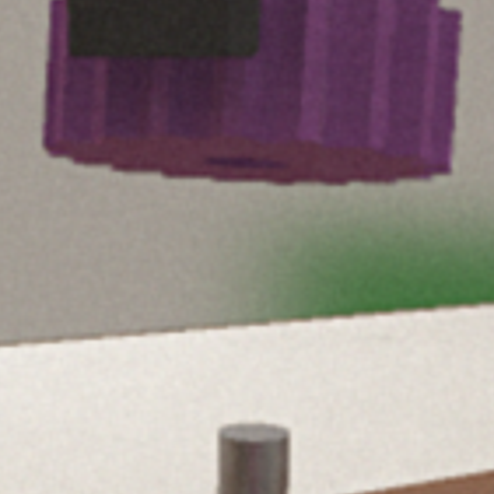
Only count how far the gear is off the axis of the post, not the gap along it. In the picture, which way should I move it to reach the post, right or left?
right
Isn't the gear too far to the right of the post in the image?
No
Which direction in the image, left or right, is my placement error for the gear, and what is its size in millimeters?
Left, 1.5 mm
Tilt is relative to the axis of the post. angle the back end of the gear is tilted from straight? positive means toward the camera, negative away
-10.7°
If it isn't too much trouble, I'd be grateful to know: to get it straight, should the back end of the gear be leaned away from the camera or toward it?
Toward
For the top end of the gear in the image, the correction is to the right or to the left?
left
